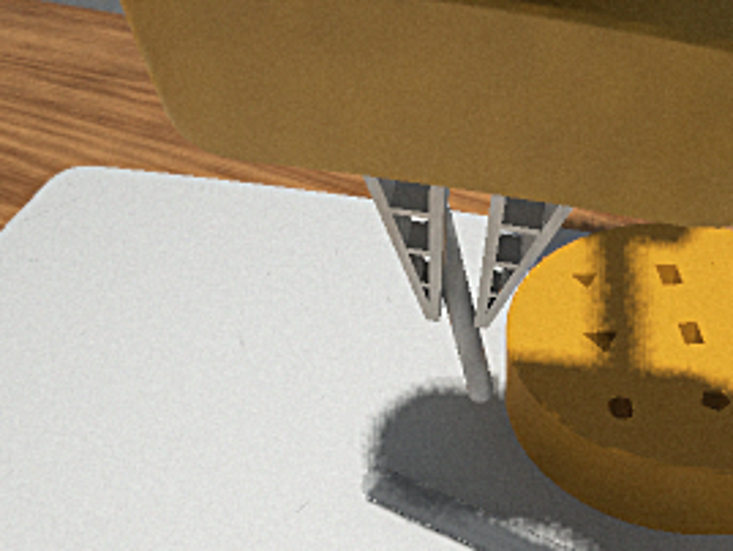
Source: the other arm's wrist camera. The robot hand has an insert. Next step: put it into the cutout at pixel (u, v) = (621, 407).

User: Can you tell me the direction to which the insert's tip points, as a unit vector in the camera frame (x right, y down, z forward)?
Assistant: [0.12, 0.64, 0.76]

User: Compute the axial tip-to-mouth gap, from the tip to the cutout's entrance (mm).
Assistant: 10 mm

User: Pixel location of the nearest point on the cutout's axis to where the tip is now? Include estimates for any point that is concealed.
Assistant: [623, 384]

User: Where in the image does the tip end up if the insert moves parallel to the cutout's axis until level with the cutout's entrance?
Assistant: [482, 414]

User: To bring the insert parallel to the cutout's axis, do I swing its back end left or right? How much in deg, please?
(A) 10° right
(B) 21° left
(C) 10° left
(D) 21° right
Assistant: A

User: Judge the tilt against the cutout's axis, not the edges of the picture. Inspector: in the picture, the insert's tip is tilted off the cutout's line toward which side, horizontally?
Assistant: Right

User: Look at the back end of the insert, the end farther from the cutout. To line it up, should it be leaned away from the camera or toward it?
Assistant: Away

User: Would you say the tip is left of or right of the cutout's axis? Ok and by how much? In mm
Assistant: left, 44 mm

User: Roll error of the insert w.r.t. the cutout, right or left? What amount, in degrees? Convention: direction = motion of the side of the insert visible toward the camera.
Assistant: Can't tell exactly from this view: probably between 15° left and 15° right. I'd look again from closer, or from another side.

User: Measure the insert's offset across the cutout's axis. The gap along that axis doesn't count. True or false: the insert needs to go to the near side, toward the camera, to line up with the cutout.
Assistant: False

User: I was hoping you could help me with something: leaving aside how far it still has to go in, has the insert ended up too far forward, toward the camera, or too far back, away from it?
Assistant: forward

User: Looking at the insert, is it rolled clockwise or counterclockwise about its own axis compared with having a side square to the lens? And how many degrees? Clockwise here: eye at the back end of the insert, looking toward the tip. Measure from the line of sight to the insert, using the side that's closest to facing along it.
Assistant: Hard to tell from this view: somewhere between 37° clockwise and 7° clockwise. A closer look or another angle would help.
